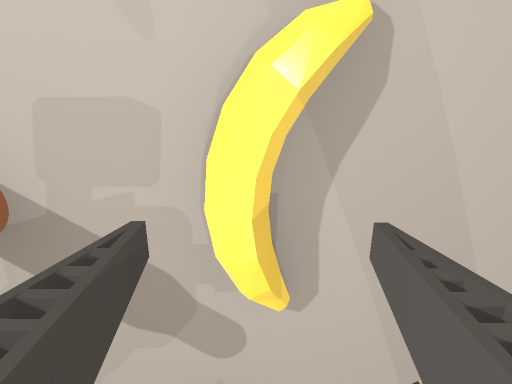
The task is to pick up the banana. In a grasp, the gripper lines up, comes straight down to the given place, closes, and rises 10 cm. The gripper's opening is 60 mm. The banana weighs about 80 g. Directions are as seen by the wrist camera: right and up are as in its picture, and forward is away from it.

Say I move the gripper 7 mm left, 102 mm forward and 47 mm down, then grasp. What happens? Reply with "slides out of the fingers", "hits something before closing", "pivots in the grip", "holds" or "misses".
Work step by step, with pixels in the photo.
Open fingertips: [189, 301] and [300, 302]
Their height above the table: 14 mm
Way in: clear.
The fingers overlap it by 6 mm from their tips.
They meet a corner or a slope.
That's too steep for friction to hold.
Answer: slides out of the fingers
